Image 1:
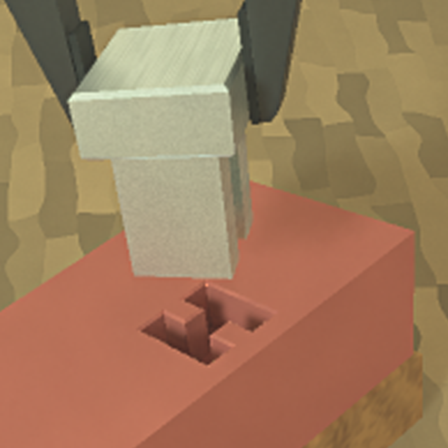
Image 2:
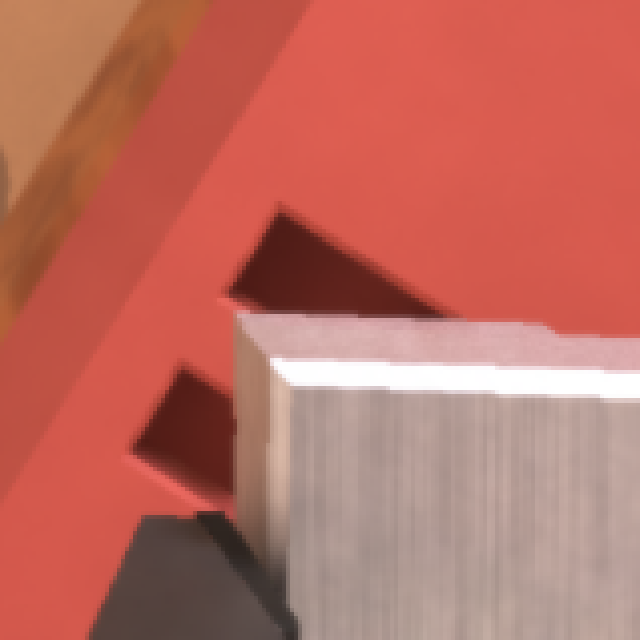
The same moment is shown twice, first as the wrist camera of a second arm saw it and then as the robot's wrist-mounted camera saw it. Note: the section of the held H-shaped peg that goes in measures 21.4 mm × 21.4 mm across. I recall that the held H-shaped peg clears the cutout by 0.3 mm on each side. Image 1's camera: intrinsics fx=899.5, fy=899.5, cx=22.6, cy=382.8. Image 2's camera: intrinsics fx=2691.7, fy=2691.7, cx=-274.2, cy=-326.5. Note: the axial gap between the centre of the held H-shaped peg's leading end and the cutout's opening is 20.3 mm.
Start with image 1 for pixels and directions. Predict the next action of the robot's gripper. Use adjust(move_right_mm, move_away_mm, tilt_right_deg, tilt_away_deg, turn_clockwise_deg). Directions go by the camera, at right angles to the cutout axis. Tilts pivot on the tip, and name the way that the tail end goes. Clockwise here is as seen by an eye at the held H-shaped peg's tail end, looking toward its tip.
adjust(0.1, 0.1, -1, 1, 31)
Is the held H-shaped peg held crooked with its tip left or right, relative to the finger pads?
left
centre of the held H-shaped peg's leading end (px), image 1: (194, 248)
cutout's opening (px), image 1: (206, 320)
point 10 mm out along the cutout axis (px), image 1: (200, 285)
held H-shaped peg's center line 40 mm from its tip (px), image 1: (169, 75)
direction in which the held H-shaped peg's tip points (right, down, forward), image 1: [0.24, 0.73, 0.64]
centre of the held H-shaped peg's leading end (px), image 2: (385, 473)
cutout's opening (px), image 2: (327, 410)
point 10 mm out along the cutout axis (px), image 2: (354, 440)
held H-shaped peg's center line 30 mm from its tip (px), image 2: (487, 587)
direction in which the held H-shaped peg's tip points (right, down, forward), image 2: [0.05, 0.07, 1.00]
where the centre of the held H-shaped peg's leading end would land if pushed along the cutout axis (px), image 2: (327, 409)
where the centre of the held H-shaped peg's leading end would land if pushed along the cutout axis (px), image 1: (206, 320)
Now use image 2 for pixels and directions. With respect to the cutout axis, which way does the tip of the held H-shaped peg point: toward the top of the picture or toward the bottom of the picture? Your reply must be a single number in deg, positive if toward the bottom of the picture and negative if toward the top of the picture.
+1
